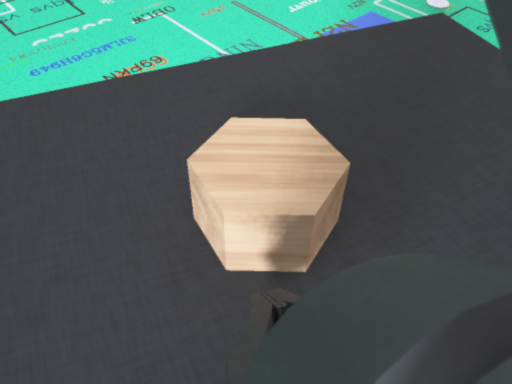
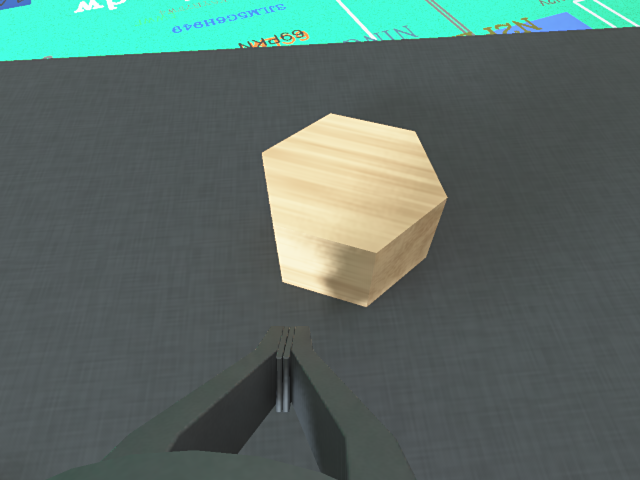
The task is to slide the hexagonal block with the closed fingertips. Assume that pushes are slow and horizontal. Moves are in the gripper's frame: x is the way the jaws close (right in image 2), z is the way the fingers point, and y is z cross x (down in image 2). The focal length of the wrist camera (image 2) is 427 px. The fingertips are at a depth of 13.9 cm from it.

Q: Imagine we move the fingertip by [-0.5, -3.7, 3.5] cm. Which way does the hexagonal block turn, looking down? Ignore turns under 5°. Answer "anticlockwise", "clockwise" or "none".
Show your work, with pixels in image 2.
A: The push goes from [290, 349] to [284, 224].
In image 2, it goes mostly up.
The center of mass is at [348, 207]. Projected to the push's height, it's at [348, 201].
The push's line passes left of the center of mass.
Pushing up, left of the center of mass, turns it clockwise.
Answer: clockwise

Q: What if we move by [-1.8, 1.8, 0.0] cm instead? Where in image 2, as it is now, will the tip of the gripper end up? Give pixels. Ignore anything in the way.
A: [236, 399]

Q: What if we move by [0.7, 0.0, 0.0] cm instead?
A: [311, 349]

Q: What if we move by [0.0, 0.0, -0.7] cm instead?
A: [288, 358]

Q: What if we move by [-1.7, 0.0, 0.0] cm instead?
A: [239, 348]

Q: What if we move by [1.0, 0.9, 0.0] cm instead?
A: [321, 376]

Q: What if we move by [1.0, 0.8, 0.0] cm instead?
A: [319, 372]
